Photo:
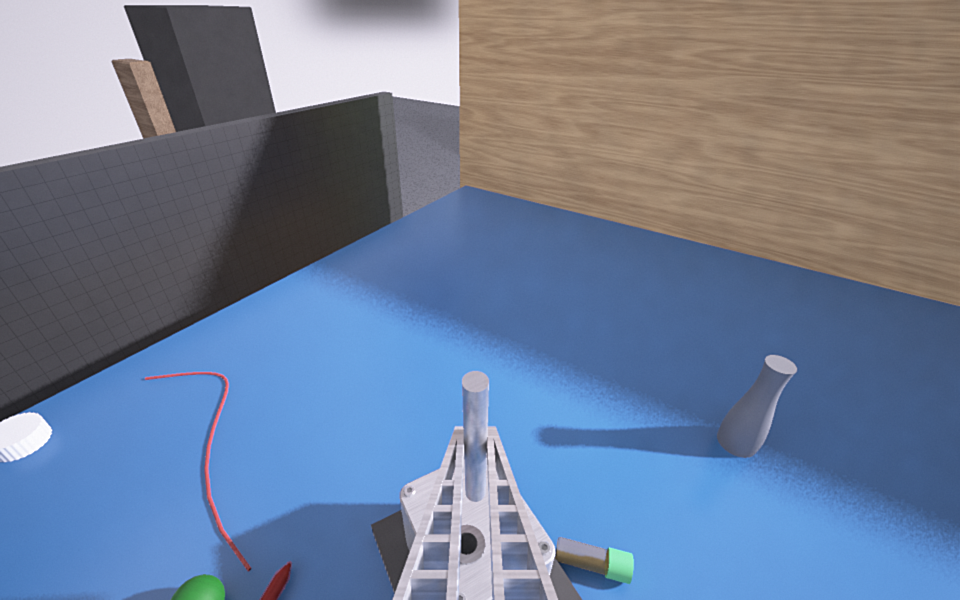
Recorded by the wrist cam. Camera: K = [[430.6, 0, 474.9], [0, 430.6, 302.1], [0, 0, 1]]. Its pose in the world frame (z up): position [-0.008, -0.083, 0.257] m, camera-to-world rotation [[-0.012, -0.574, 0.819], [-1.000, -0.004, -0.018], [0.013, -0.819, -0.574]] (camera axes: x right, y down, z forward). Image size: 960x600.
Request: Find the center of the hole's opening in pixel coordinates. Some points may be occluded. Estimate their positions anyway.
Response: (466,543)

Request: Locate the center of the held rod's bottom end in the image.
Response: (475,491)

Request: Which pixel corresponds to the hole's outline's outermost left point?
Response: (455,543)

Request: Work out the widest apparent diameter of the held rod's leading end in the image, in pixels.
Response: 20 px

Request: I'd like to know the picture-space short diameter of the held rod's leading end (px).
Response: 20 px

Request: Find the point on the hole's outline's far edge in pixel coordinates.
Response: (466,532)

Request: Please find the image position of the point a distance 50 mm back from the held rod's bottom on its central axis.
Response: (475,417)

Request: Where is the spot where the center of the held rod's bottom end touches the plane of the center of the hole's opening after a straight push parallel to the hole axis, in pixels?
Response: (474,541)

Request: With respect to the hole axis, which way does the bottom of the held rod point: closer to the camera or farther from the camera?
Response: farther

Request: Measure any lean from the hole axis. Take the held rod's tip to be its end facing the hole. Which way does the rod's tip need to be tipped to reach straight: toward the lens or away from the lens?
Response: Toward the lens, by 4.9°.

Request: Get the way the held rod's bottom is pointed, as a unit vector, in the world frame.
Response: [0.09, -0.01, -1.00]

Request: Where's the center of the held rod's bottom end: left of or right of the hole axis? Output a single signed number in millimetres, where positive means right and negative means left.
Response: 3

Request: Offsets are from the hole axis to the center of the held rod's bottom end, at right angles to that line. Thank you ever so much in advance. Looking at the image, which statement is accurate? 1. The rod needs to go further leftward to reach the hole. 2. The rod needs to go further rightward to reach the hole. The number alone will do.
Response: 1

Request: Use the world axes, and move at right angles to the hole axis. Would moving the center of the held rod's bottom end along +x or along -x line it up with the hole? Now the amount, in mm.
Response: -x, 1 mm

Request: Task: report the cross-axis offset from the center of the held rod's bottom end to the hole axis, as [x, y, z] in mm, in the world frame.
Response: [-0.7, 3.4, 0.0]
